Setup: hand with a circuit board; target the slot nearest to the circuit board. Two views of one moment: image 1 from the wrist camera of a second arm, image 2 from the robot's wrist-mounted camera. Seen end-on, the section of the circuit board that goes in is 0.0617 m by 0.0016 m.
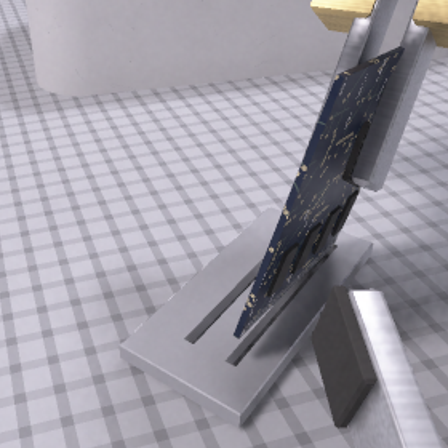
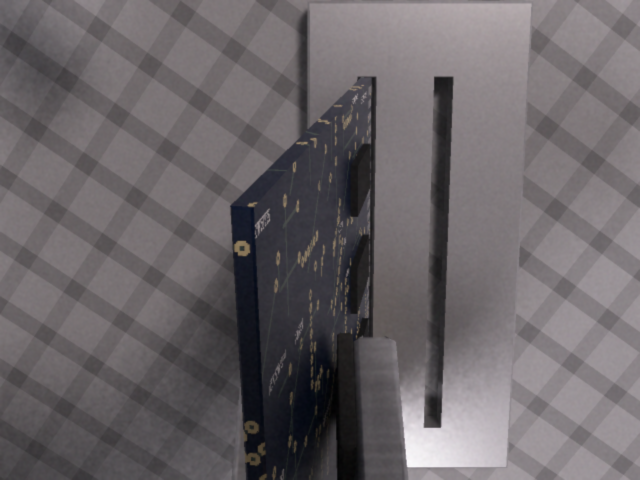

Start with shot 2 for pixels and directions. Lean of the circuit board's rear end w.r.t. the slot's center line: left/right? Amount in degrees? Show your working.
Leading end at [364, 262]
50 mm back along its center line: [307, 437]
If it were straight, that would be at [395, 374]
The difference has a component of 86.8 px left
At about 9.79 px/mm, that's 86.8 / 9.79 = 8.9 mm
Its rear end leans asin(8.9 / 50) = 10° that way, so its leading end points right
=> Left, 10°
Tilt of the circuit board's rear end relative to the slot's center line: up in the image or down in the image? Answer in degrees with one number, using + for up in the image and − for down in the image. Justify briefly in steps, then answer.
Leading end at [364, 262]
50 mm back along its center line: [307, 437]
If it were straight, that would be at [395, 374]
The difference has a component of 68.6 px down in the image
At about 9.17 px/mm, that's 68.6 / 9.17 = 7.5 mm
Its rear end leans asin(7.5 / 50) = 9° that way, so its leading end points up in the image
=> -9
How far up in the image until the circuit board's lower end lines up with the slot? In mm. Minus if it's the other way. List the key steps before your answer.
Leading end at [364, 262], slot at [364, 260]
Gap along the axis ≈ 4.8 mm
Pushed straight in, it lands at [363, 256]
Its miss has a component of 4.1 px up in the image
Scale that way ≈ 5.55 px/mm
Offset = 4.1 / 5.55 = 0.7 mm
=> -0.7
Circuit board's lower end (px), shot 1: [288, 286]
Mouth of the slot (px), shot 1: [287, 297]
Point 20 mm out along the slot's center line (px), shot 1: [294, 241]
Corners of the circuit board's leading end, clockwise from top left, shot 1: [234, 334], [326, 246], [331, 248], [240, 337]
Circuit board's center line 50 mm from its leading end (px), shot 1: [358, 129]
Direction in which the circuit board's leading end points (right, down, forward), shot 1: [-0.17, 0.82, 0.54]
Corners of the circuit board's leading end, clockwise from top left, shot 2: [361, 83], [371, 83], [367, 414], [359, 413]
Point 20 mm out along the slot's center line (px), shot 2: [373, 290]
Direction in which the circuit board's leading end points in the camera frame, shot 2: [0.18, -0.33, 0.93]
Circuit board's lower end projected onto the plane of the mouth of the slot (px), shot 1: [287, 298]
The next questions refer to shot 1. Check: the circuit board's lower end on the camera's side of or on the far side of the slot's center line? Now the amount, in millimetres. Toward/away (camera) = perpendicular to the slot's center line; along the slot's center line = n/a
Camera's side, 0.8 mm
